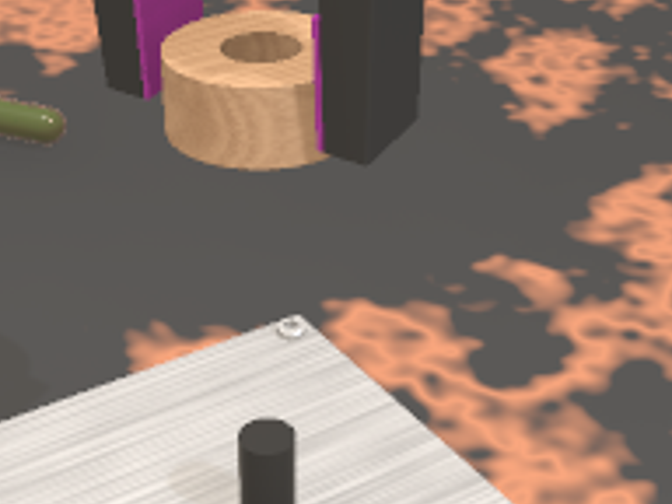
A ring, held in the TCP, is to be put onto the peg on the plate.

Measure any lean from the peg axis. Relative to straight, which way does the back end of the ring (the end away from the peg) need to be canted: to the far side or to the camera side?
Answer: Camera side
